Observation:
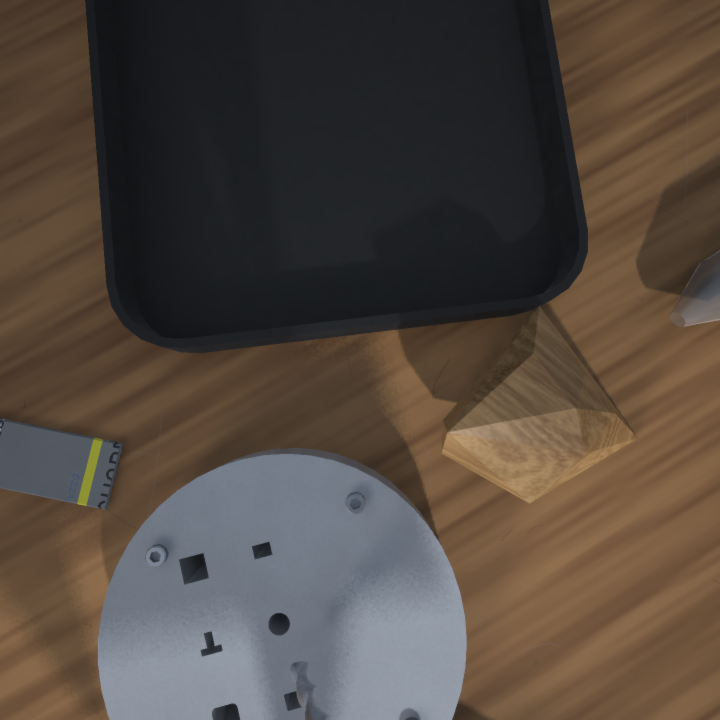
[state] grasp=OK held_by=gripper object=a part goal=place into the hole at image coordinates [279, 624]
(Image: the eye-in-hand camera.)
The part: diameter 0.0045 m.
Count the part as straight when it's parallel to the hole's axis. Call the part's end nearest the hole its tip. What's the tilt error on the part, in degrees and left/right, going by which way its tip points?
14° left

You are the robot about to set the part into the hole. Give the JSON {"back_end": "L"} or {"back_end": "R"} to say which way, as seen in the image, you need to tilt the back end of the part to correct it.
{"back_end": "L"}

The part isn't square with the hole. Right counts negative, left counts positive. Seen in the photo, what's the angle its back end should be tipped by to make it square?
14°

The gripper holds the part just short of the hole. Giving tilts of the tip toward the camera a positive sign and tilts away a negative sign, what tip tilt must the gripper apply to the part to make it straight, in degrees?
+10°

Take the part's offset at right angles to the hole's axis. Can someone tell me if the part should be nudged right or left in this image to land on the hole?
It should be nudged left.

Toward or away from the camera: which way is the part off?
Away from the camera

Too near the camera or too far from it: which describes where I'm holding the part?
Too far from it.
